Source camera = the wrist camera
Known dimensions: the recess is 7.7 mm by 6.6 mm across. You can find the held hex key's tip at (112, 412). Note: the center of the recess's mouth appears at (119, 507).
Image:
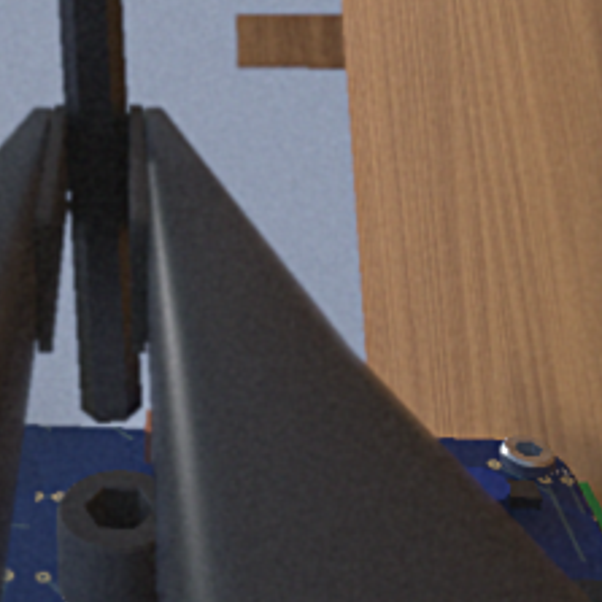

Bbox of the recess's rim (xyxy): [86, 487, 152, 527]
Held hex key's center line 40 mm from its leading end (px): (92, 44)
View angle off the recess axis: 53.2 degrees
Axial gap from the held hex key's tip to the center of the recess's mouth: 0.0116 m
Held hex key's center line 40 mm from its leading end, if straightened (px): (107, 54)
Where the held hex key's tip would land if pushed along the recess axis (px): (113, 506)
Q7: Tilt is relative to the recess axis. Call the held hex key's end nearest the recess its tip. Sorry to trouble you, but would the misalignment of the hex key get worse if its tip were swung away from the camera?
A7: No
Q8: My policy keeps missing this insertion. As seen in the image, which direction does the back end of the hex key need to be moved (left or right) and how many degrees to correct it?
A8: Right, 2.1 degrees
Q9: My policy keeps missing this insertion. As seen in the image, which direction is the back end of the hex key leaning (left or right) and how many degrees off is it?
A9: Left, 2.1 degrees
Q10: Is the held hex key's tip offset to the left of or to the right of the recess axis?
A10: Left
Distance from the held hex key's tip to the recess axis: 0.0007 m
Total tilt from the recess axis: 7.8 degrees
